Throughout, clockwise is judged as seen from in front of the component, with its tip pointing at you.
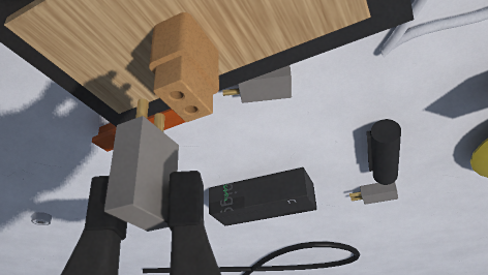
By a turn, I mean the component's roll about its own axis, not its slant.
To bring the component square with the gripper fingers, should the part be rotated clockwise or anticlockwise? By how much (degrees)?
24° anticlockwise

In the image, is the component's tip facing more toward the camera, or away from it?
away
